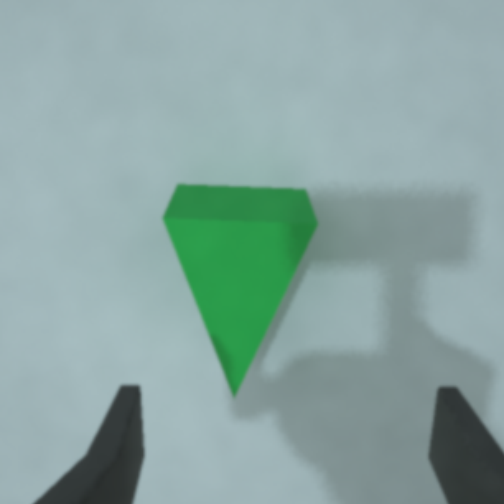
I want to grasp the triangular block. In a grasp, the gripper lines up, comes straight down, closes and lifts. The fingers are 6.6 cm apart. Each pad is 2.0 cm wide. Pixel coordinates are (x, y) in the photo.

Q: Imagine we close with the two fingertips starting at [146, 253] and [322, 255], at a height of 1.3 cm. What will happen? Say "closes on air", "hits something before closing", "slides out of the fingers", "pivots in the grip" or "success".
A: success
